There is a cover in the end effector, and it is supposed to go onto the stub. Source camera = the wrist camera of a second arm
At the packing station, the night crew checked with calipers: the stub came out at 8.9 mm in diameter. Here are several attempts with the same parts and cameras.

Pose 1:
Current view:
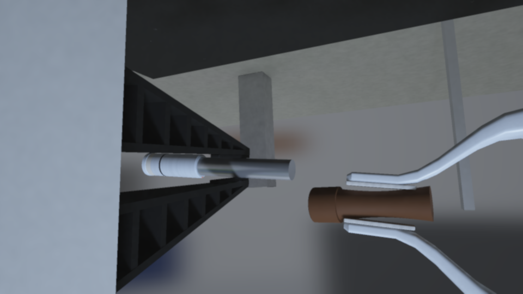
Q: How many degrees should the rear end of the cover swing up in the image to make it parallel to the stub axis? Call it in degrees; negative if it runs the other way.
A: -5.4
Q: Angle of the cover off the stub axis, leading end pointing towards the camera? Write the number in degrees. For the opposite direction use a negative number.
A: -5.4
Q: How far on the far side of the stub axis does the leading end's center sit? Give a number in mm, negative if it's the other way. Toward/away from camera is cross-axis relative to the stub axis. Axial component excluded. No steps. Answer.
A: -1
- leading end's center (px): [314, 204]

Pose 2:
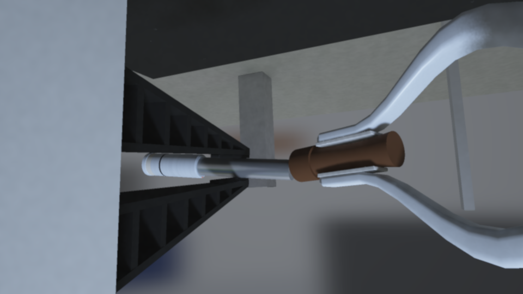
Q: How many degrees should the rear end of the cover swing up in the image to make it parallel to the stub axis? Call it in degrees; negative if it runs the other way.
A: -8.7
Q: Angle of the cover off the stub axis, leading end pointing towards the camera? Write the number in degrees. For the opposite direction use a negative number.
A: -23.8
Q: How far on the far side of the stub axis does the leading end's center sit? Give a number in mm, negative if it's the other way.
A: -1
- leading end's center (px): [299, 165]

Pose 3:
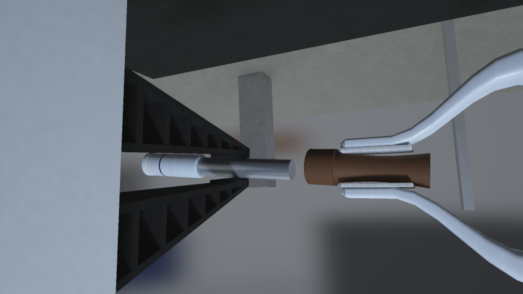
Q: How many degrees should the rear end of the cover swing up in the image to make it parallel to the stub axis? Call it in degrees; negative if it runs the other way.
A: 0.0
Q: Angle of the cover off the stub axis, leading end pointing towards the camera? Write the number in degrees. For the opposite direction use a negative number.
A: -1.6
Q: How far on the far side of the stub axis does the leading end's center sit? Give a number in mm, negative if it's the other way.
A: -7
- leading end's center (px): [309, 166]

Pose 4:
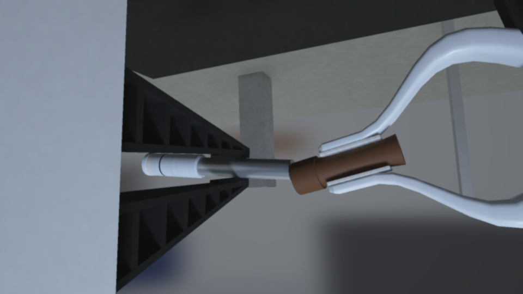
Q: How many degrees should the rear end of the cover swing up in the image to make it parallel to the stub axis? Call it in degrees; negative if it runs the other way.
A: -17.9
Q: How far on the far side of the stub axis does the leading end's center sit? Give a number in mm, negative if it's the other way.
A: 0
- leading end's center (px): [296, 179]

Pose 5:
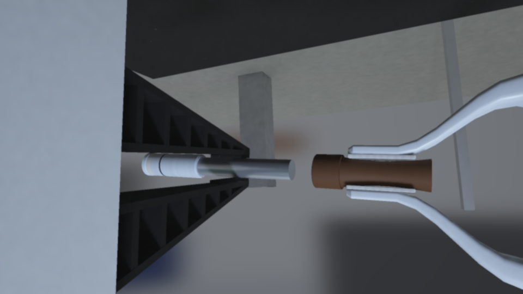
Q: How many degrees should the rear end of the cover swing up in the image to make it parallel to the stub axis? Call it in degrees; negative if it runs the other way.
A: 0.0
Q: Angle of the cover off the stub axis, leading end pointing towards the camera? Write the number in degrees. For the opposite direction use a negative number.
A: 0.0
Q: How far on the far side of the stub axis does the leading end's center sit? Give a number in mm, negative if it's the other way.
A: 0
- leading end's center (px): [316, 170]

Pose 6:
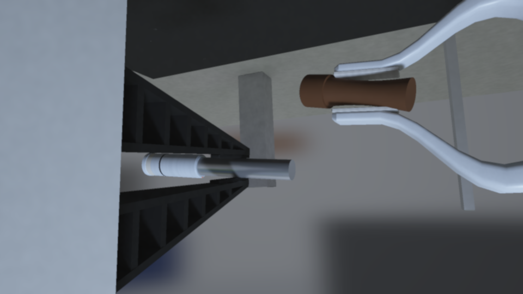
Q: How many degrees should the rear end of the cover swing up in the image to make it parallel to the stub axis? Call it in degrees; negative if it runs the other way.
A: 6.6
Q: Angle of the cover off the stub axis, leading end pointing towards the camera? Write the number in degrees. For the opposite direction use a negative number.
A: -14.5
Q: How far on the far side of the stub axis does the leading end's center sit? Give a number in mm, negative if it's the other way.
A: 7
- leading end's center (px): [308, 90]
